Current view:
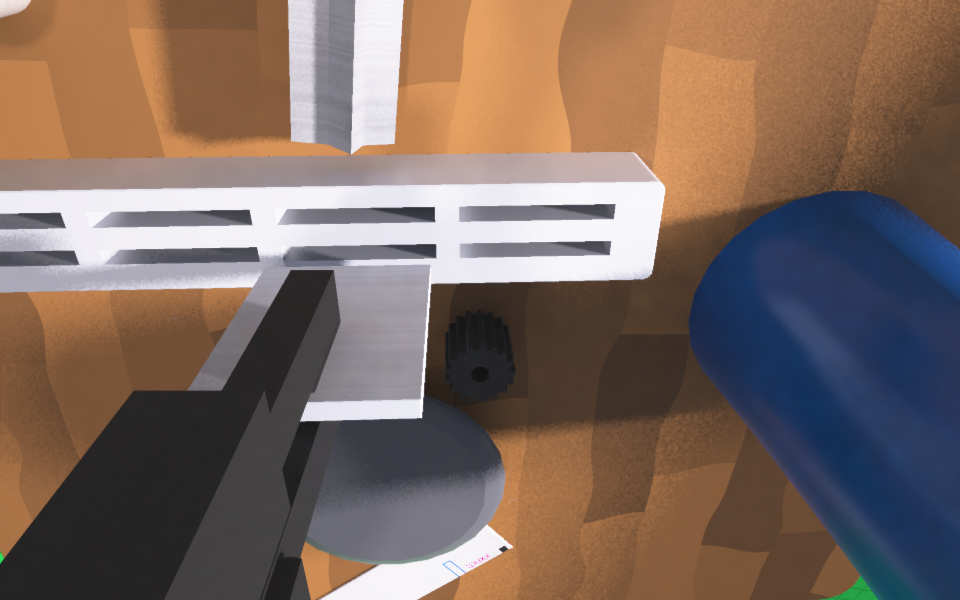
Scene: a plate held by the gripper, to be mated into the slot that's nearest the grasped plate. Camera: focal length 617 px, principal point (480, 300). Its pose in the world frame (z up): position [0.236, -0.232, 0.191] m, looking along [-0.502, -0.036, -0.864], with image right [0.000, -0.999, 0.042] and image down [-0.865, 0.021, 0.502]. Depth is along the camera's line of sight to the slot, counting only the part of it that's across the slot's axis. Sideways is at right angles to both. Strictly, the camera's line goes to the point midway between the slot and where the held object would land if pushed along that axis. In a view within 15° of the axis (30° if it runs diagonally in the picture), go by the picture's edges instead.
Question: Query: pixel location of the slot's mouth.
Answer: (359, 252)
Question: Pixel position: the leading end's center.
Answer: (349, 272)
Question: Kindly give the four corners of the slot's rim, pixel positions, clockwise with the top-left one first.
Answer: (280, 246), (436, 243), (436, 258), (283, 261)
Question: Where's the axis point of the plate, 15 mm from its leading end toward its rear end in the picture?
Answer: (340, 298)
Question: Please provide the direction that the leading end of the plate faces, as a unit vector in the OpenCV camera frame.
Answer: [-0.04, -0.47, 0.88]
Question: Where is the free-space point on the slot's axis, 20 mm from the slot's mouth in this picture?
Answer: (350, 286)
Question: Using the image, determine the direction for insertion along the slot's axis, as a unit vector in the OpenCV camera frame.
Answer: [-0.04, -0.50, 0.86]
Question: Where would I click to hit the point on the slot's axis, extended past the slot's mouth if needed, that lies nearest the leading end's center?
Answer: (353, 274)
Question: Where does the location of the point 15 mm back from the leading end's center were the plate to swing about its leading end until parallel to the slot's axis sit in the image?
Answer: (340, 301)
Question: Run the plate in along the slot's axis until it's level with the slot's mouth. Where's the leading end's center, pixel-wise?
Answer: (355, 251)
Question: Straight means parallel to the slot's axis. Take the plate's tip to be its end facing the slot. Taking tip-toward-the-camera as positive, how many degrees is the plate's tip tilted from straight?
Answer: -2 degrees
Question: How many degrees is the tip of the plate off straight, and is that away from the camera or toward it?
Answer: 2°, away from the camera
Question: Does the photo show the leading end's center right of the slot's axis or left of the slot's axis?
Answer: Left
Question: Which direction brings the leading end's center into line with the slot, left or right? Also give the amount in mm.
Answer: Right, 1.2 mm
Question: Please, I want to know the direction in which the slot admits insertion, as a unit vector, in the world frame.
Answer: [0.00, 0.00, -1.00]
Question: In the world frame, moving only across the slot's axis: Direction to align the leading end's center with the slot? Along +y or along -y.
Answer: -y
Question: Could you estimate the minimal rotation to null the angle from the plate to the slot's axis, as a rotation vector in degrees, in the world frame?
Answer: [0, -2, 0]
